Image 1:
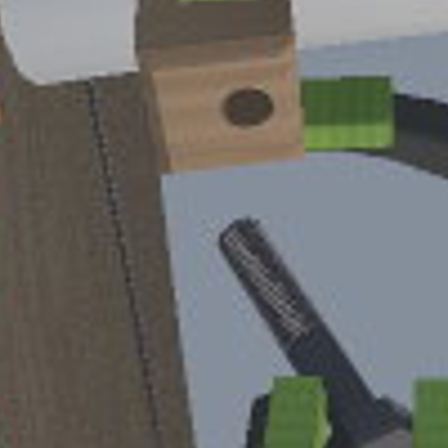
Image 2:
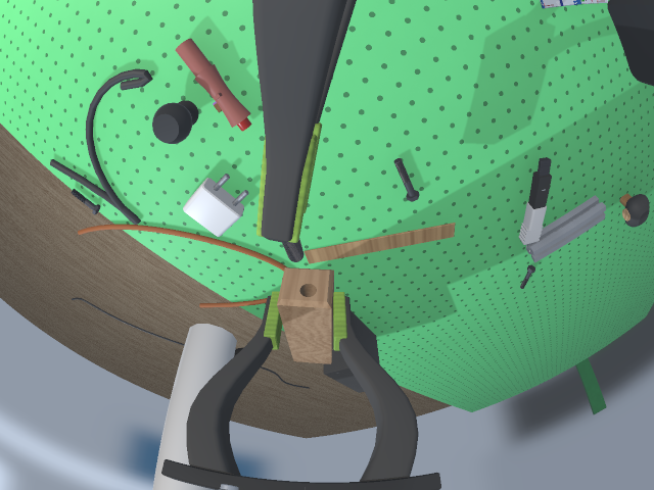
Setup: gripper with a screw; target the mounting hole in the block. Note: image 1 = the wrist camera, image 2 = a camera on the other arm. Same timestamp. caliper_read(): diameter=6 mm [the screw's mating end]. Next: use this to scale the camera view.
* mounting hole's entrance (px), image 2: x=308, y=290
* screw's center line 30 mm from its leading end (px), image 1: x=356, y=418
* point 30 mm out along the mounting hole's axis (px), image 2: x=302, y=237
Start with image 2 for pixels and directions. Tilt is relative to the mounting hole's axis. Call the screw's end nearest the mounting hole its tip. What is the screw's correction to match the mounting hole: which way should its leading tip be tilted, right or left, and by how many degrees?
Left, 4 degrees
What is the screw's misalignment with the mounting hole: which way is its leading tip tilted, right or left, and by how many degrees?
Right, 4 degrees
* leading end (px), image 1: x=238, y=235
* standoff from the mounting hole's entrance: 18 mm
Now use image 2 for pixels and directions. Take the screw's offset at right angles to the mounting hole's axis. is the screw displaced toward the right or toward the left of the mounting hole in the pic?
toward the left
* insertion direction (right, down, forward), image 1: [-0.17, -0.73, 0.66]
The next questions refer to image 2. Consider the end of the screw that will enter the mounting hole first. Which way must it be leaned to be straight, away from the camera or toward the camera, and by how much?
Toward the camera, 21°
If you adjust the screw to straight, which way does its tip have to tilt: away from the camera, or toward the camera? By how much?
Toward the camera, 21 degrees
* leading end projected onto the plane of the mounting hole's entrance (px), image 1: x=230, y=130
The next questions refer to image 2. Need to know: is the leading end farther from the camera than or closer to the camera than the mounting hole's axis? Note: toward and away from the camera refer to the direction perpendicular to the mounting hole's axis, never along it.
farther
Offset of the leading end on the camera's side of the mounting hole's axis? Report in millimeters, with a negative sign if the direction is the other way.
-3
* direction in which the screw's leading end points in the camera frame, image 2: [0.04, 0.39, 0.92]
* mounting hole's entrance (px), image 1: x=247, y=108
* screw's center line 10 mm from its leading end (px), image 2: x=292, y=244
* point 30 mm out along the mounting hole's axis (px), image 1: x=264, y=289
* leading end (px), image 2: x=296, y=255
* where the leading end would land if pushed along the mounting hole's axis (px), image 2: x=300, y=284
